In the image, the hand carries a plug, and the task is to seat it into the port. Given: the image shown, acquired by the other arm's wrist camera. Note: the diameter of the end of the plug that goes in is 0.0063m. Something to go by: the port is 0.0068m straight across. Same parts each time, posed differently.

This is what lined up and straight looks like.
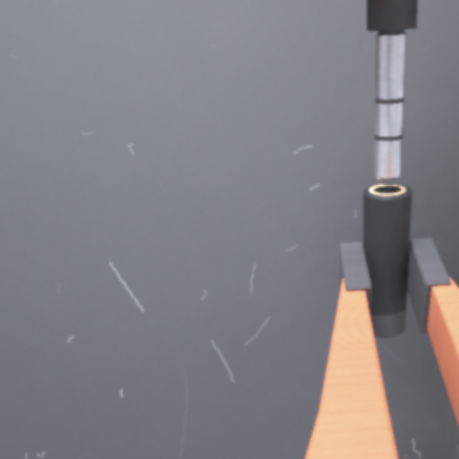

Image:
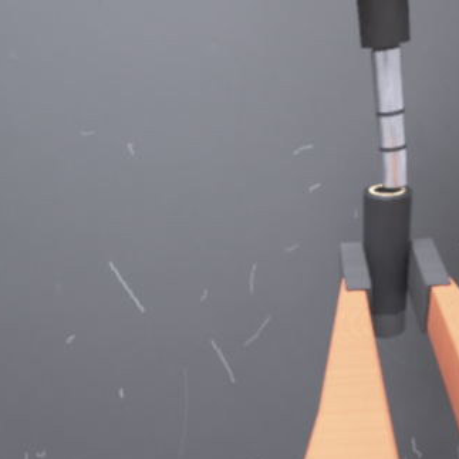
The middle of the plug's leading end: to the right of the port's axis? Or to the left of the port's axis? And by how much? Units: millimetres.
1.8 mm right

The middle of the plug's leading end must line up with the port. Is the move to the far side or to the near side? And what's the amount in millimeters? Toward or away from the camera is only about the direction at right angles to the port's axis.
1.1 mm to the near side

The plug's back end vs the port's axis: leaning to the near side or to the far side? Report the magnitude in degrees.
2° to the near side
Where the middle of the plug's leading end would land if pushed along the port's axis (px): [395, 188]
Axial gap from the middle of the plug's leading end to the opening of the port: 0.4 mm

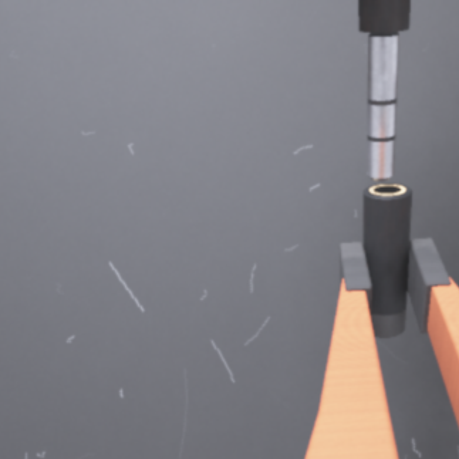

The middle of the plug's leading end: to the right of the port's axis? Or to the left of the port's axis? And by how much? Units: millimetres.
1.7 mm left

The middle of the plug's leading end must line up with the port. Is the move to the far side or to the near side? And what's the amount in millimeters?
0.1 mm to the near side

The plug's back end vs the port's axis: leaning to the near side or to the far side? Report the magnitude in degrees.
4° to the near side
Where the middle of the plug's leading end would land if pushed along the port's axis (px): [380, 189]
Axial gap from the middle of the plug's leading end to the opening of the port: 2.9 mm

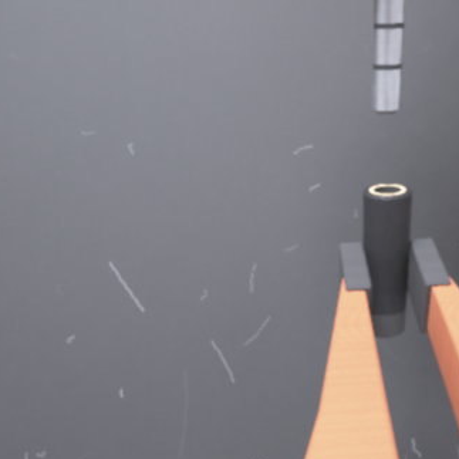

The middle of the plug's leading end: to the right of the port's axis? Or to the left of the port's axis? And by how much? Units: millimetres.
0.7 mm left

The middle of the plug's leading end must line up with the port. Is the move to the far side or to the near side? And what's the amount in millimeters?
4.4 mm to the near side

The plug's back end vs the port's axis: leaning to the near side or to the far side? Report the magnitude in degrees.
1° to the near side
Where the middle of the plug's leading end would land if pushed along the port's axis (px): [384, 184]
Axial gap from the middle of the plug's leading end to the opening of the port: 16.3 mm

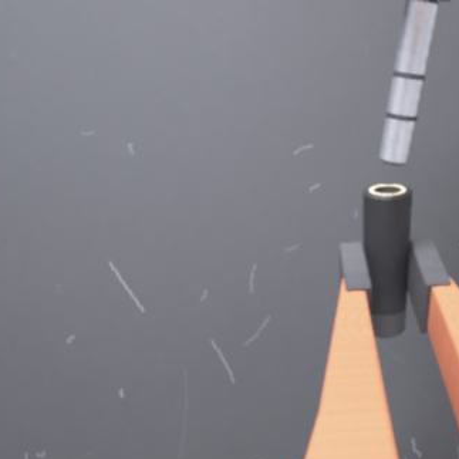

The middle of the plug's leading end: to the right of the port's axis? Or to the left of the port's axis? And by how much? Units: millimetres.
1.1 mm right

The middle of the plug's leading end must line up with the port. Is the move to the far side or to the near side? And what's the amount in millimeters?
9.0 mm to the far side

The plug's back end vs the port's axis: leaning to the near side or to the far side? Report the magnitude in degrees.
4° to the far side
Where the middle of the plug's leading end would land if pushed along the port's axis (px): [391, 202]
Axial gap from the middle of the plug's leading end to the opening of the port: 8.3 mm

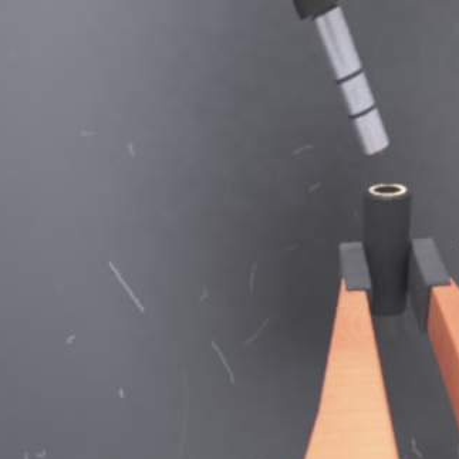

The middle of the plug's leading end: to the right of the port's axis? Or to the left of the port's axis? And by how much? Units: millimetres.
2.5 mm left

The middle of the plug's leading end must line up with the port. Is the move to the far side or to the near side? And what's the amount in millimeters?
0.9 mm to the far side

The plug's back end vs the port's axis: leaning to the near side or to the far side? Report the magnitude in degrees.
3° to the near side
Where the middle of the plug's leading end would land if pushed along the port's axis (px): [377, 191]
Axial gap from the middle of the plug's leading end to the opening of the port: 9.0 mm

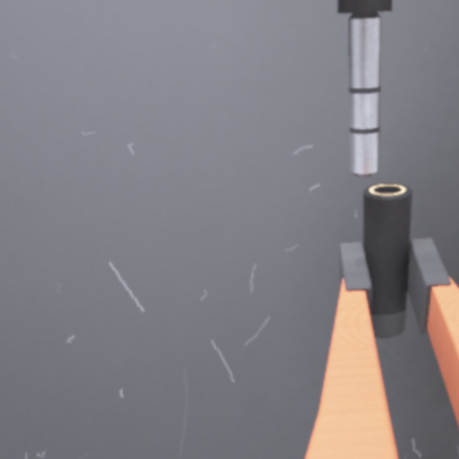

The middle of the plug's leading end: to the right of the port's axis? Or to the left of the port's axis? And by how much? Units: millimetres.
5.2 mm left

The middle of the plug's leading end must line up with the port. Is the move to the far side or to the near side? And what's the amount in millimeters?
8.0 mm to the far side

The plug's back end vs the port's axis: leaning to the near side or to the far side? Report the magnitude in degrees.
0°
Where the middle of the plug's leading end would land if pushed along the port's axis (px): [364, 201]
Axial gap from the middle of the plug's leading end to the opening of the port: 5.9 mm

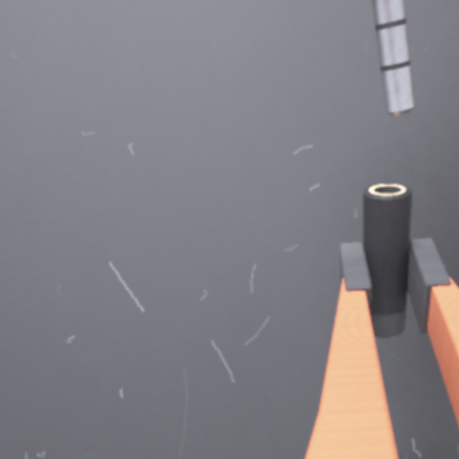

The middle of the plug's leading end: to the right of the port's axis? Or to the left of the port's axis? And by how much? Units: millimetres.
2.5 mm right

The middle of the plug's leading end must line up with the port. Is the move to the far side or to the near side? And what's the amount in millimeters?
0.8 mm to the near side

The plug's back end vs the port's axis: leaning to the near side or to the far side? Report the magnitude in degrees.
1° to the far side
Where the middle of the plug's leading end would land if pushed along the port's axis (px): [398, 188]
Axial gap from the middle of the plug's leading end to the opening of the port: 16.7 mm
